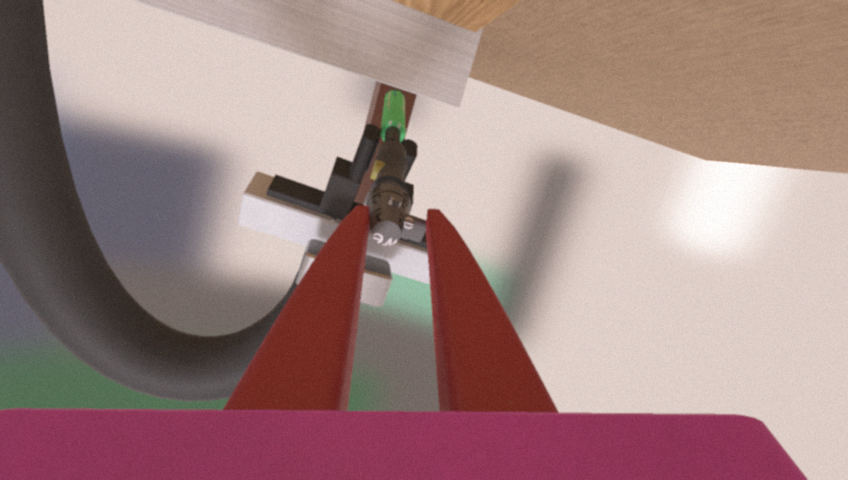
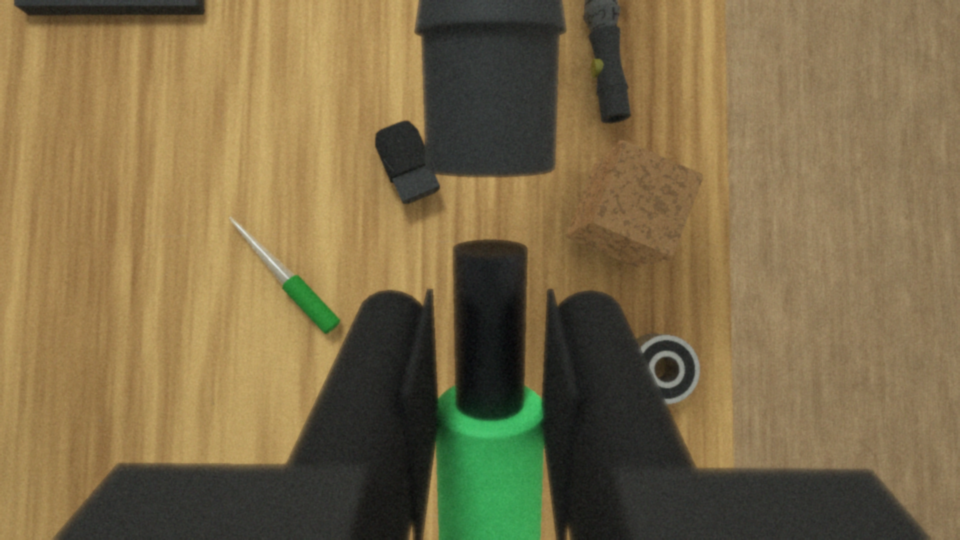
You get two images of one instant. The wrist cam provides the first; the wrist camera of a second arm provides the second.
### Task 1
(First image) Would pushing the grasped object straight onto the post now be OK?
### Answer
Yes. It's lined up and straight, so guide it straight on.
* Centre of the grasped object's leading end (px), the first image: (391, 153)
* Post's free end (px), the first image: (392, 146)
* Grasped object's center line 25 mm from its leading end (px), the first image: (390, 170)
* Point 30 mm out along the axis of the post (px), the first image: (390, 166)
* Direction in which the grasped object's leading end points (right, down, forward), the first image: [-0.04, -0.55, 0.83]
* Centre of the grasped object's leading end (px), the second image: (490, 169)
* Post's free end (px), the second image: (490, 248)
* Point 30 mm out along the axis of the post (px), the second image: (490, 8)
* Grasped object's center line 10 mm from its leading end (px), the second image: (490, 90)
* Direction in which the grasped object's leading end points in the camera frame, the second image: [0.01, 0.96, 0.28]
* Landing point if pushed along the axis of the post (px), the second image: (490, 248)
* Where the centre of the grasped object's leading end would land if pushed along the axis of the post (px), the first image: (392, 146)
